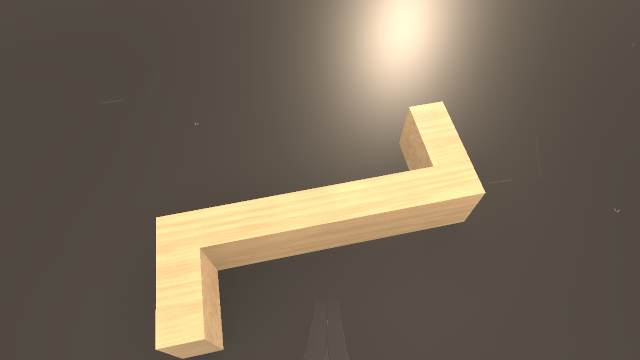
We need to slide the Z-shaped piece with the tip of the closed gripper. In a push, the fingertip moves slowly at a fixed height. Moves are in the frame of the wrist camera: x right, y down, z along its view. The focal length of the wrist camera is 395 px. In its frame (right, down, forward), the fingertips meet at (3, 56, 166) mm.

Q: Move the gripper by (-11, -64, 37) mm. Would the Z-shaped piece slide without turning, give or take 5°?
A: No

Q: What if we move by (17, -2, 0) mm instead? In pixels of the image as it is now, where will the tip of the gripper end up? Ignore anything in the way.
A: (366, 309)

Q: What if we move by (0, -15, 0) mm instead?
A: (327, 279)
